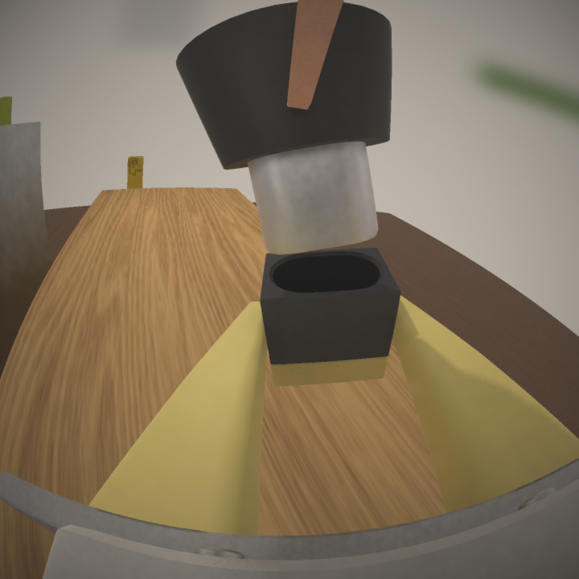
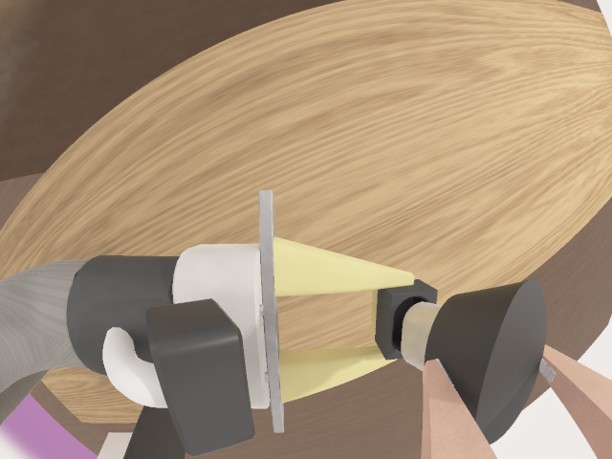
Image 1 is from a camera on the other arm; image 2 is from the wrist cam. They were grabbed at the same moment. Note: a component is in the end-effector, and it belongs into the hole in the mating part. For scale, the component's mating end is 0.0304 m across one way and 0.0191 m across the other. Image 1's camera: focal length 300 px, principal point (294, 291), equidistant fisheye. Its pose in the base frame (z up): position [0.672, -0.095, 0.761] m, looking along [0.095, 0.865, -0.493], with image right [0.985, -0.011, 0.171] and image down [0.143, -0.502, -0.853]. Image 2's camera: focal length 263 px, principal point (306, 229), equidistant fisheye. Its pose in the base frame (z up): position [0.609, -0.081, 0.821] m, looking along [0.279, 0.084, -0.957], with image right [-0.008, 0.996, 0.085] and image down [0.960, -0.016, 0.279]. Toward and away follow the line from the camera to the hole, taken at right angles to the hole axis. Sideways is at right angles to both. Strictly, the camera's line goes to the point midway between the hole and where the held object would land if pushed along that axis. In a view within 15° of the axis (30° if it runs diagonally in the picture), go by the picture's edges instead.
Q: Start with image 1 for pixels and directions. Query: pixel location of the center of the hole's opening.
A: (326, 269)
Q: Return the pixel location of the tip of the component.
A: (322, 241)
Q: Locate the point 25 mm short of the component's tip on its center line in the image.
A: (305, 147)
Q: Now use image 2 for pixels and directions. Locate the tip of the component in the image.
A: (417, 332)
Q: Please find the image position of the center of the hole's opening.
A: (412, 326)
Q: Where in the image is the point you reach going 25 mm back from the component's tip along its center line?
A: (454, 347)
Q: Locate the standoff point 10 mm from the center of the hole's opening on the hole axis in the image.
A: (420, 335)
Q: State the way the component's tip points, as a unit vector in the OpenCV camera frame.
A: [-0.25, 0.08, 0.97]
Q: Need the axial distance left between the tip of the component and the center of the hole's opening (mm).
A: 9.8
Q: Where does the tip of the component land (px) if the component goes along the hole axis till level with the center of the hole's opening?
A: (409, 324)
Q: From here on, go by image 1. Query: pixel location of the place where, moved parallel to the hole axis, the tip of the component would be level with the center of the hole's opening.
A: (322, 272)
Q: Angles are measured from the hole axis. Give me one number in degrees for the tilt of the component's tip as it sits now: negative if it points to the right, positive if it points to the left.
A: -8°
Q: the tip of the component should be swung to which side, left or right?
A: left
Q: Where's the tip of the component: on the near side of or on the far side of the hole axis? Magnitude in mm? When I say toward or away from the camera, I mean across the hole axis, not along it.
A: 1.7 mm to the near side
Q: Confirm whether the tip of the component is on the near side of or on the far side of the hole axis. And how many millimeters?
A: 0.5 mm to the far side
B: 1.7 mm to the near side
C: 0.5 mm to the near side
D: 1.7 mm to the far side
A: B
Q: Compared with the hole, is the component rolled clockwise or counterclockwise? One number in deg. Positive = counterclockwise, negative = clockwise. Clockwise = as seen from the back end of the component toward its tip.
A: -2
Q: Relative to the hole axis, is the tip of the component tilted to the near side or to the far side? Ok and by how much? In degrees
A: 14° to the near side
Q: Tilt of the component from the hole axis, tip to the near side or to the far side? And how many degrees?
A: 14° to the near side
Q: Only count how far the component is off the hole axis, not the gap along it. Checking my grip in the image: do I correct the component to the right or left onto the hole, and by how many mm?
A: Right, 1.1 mm
